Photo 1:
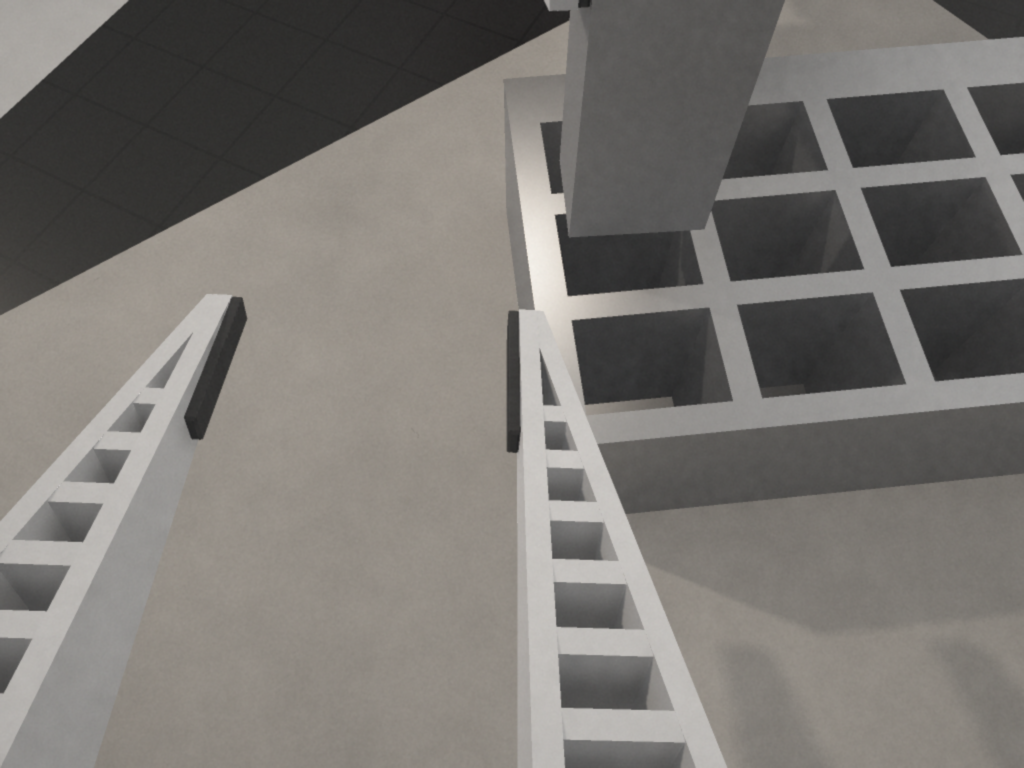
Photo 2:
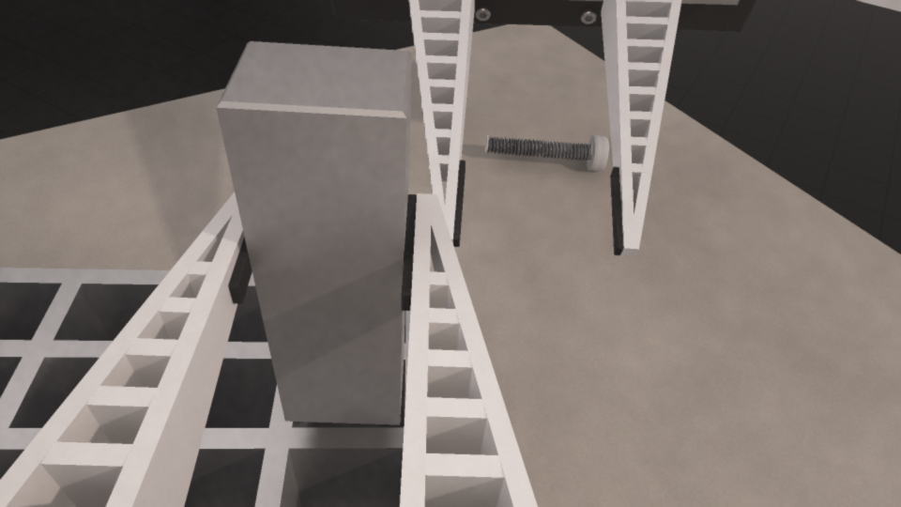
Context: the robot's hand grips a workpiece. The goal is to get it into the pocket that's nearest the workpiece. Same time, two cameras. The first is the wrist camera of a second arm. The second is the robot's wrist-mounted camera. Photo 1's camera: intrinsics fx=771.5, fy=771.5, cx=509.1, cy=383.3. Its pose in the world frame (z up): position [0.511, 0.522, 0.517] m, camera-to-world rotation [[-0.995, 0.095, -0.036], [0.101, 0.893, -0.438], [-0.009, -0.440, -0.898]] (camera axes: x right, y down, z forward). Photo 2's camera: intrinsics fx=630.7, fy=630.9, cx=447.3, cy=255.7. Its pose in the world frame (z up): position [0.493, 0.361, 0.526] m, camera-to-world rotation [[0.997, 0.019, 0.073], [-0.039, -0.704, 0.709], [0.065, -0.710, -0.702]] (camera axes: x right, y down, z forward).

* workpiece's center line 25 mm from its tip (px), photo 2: (341, 312)
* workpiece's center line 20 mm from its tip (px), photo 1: (647, 108)
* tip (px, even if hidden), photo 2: (347, 389)
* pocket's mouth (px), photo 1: (627, 248)
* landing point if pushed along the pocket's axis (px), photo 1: (623, 226)
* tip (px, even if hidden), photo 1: (629, 196)
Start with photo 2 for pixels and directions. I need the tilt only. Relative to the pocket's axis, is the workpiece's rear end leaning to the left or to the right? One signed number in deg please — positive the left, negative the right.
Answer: 0
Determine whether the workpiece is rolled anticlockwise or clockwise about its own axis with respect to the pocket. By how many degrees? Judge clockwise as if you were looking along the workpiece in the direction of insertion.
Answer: 2° clockwise
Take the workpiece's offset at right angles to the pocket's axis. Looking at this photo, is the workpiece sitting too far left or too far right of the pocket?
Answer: It's sitting too far left.
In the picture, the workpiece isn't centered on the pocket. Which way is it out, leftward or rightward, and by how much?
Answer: Leftward, 1 mm
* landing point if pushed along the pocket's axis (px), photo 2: (349, 410)
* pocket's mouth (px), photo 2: (351, 391)
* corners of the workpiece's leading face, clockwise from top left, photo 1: (563, 165), (684, 158), (699, 229), (571, 236)
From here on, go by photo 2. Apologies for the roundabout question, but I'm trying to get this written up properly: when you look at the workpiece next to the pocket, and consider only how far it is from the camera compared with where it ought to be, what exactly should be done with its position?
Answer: Move it farther from the camera
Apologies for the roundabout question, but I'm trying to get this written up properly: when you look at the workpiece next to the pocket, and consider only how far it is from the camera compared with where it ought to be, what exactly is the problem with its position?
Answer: It's too close to the camera
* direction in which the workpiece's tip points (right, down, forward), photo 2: [-0.07, 0.71, 0.70]
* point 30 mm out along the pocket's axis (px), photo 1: (653, 125)
